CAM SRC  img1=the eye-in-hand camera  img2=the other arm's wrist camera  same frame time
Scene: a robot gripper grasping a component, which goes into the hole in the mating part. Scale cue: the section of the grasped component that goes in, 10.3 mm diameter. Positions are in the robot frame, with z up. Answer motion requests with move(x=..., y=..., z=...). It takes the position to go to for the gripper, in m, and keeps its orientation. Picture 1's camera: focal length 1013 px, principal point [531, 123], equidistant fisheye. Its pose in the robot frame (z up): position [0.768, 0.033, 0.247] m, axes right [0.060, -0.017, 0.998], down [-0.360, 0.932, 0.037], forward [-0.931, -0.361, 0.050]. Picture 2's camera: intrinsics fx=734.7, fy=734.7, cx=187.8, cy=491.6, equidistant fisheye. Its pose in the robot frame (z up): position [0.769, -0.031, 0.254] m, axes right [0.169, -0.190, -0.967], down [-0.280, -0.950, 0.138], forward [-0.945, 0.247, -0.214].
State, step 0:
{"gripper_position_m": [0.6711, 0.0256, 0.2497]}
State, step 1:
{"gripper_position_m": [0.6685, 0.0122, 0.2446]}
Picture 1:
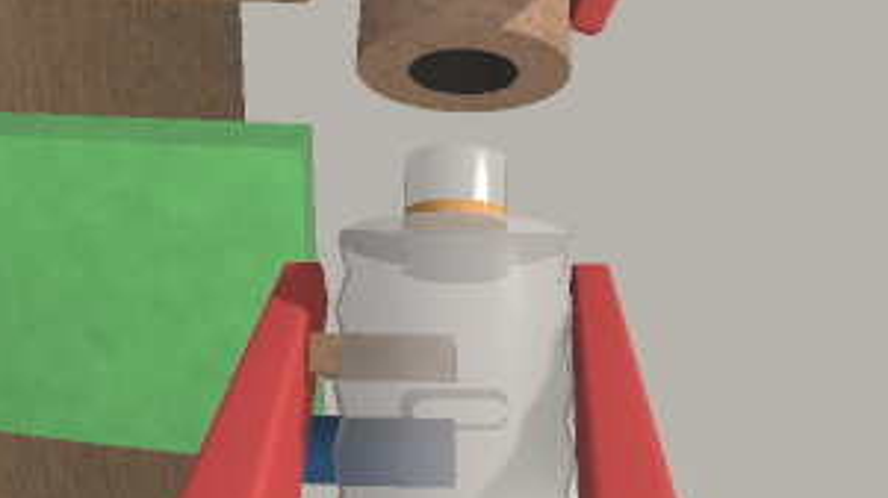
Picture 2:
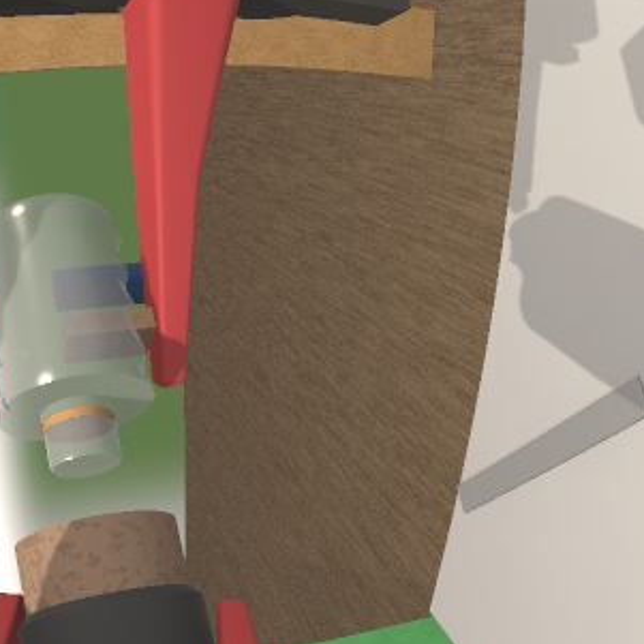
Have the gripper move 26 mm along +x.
move(x=0.6945, y=0.0122, z=0.2446)
